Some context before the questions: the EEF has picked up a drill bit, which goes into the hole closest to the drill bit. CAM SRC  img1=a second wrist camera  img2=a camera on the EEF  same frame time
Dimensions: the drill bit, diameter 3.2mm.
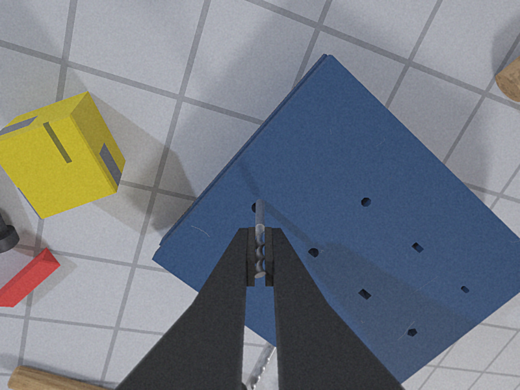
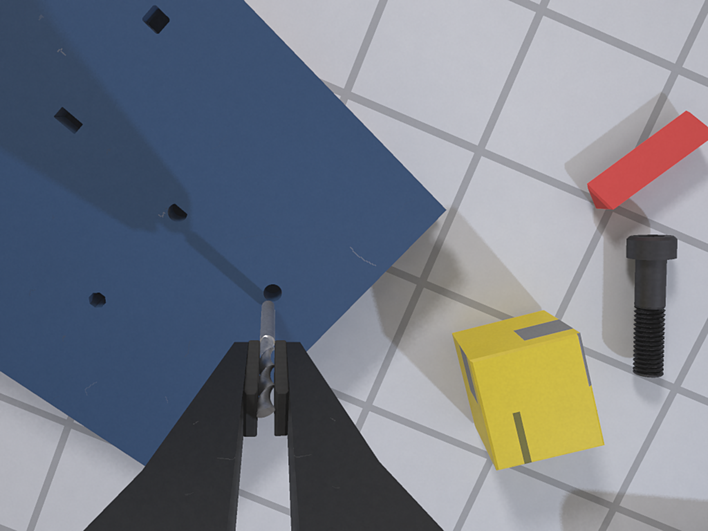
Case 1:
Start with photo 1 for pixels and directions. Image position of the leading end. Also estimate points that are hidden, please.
(260, 202)
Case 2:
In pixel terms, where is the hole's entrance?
(257, 207)
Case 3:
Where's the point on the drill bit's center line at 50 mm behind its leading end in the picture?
(260, 274)
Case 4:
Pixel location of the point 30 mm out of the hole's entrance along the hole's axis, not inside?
(256, 244)
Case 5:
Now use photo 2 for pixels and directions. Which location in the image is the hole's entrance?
(272, 292)
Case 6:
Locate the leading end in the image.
(268, 306)
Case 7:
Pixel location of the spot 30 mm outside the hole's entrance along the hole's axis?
(272, 341)
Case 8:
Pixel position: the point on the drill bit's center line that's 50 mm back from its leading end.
(265, 411)
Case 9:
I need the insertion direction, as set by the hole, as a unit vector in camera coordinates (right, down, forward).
[-0.14, -0.28, 0.95]
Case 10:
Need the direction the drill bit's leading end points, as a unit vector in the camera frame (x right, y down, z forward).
[-0.14, -0.27, 0.95]
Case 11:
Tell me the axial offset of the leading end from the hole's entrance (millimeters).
1.7 mm
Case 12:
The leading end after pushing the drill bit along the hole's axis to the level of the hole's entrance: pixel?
(268, 303)
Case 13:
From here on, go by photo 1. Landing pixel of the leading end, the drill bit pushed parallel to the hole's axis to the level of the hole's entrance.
(260, 200)
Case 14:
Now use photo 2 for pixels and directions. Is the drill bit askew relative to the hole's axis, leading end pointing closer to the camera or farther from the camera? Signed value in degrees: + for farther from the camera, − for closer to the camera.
1
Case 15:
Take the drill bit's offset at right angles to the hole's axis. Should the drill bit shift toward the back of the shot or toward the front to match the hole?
Toward the front
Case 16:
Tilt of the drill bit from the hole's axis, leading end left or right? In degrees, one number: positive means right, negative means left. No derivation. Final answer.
0
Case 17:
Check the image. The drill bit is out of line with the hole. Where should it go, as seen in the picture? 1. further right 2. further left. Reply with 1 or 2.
1
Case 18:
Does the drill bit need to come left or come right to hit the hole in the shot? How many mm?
Right, 1.1 mm
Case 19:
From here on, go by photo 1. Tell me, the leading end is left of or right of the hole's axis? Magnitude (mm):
Right, 1.0 mm
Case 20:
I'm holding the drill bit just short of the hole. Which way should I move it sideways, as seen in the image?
Left.
